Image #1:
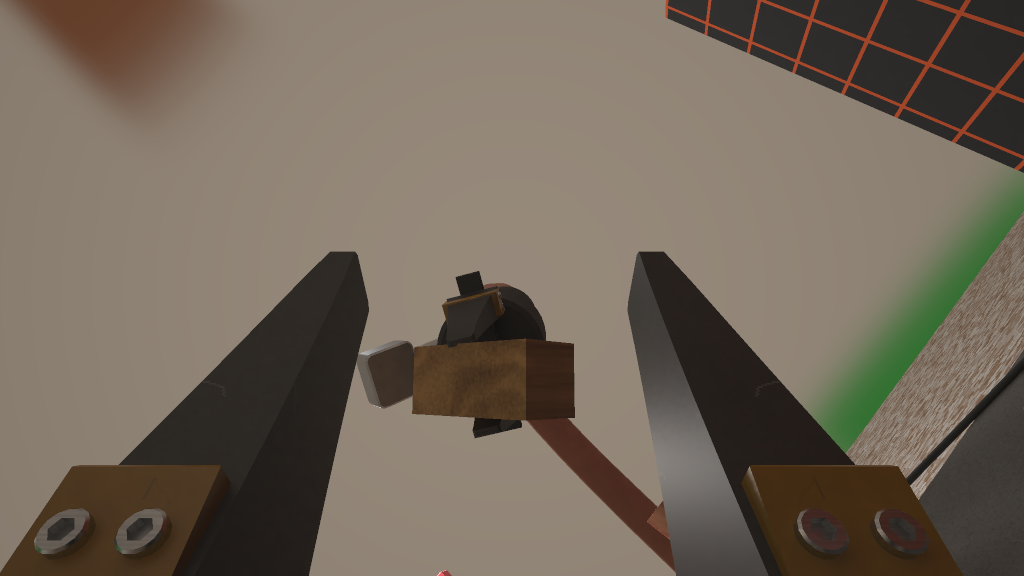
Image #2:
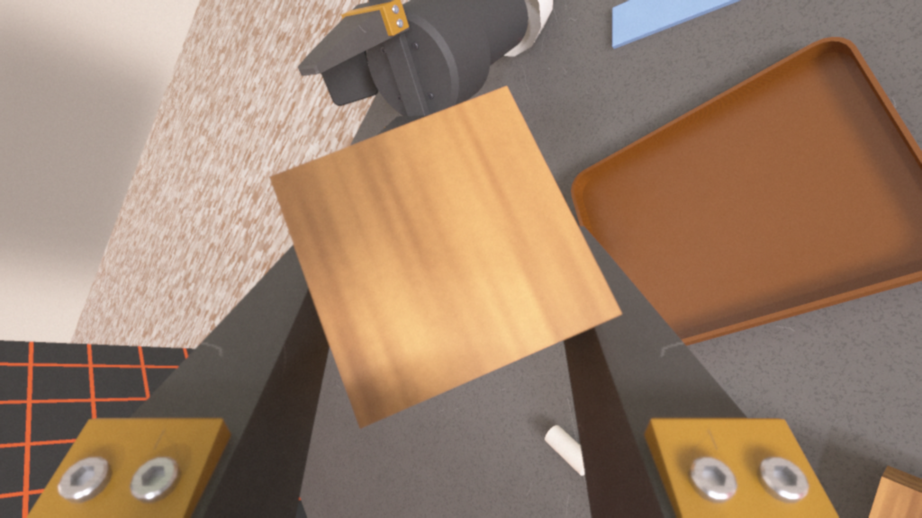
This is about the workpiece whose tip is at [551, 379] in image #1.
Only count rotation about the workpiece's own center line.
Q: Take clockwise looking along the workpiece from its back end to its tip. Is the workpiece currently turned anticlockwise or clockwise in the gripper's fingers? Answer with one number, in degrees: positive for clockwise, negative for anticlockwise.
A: -23
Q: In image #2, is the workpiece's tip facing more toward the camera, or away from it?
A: away
